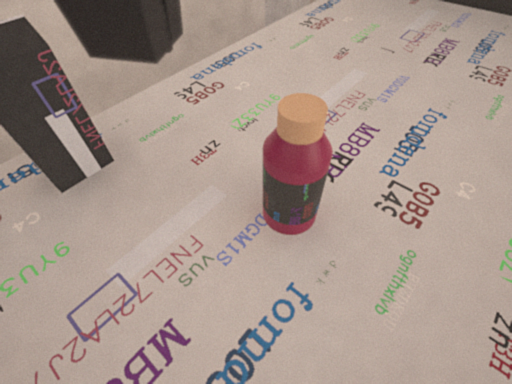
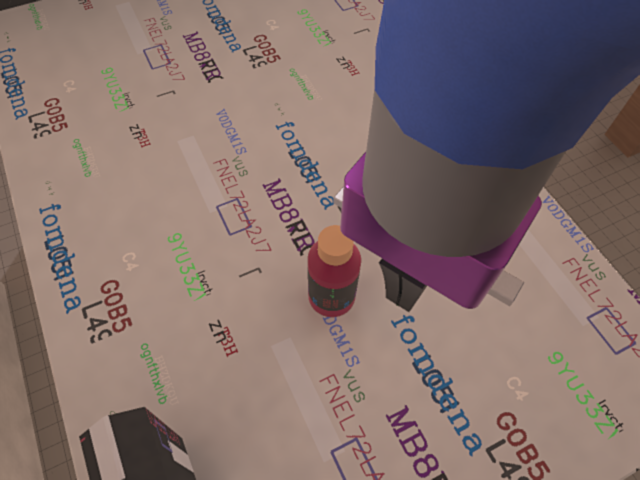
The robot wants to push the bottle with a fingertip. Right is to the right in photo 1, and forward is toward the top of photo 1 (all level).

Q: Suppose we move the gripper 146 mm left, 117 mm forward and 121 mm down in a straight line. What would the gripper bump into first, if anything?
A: The carton
